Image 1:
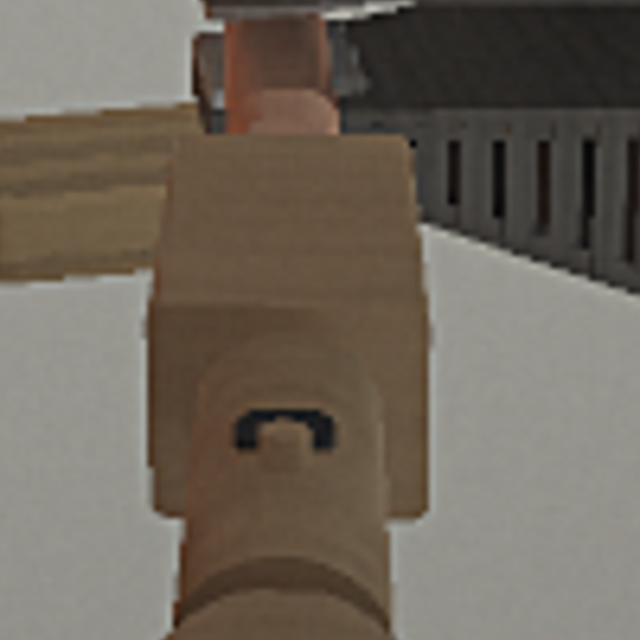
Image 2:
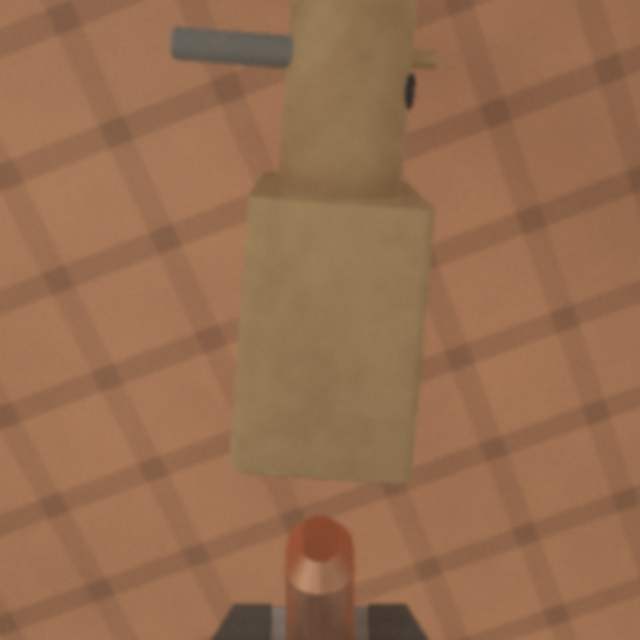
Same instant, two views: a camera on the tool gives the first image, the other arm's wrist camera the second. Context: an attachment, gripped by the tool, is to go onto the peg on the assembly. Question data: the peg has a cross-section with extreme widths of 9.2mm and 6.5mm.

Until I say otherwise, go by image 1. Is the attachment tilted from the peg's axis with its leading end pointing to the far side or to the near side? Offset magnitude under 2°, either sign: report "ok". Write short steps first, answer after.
Leading end at (292, 223)
30 mm back along its center line: (286, 503)
If it were straight, that would be at (317, 538)
The difference has a component of 35.0 px to the near side
At about 14.51 px/mm, that's 35.0 / 14.51 = 2.4 mm
Its tail end leans asin(2.4 / 30) = 5° that way, so its leading end points to the far side
=> far side

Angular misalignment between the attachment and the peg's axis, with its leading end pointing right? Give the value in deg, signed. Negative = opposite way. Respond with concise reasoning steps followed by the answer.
Leading end at (292, 223)
30 mm back along its center line: (286, 503)
If it were straight, that would be at (317, 538)
The difference has a component of 29.0 px left
At about 17.55 px/mm, that's 29.0 / 17.55 = 1.7 mm
Its tail end leans asin(1.7 / 30) = 3° that way, so its leading end points right
=> 3

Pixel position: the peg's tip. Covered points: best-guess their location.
(283, 136)

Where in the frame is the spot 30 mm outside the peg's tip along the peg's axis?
(303, 397)

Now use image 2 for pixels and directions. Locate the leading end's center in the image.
(320, 424)

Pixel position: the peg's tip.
(320, 537)

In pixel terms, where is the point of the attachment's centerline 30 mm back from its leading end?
(345, 99)

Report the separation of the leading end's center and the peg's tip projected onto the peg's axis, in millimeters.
11.6 mm

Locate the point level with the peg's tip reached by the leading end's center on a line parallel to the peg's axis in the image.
(320, 539)

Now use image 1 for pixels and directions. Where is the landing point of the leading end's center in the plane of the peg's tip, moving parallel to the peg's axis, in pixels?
(285, 136)

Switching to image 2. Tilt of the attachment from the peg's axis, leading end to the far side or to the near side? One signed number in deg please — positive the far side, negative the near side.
-3

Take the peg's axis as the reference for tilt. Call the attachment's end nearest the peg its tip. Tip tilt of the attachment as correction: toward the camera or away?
As correction, the tip should be tilted 3° away from the camera.
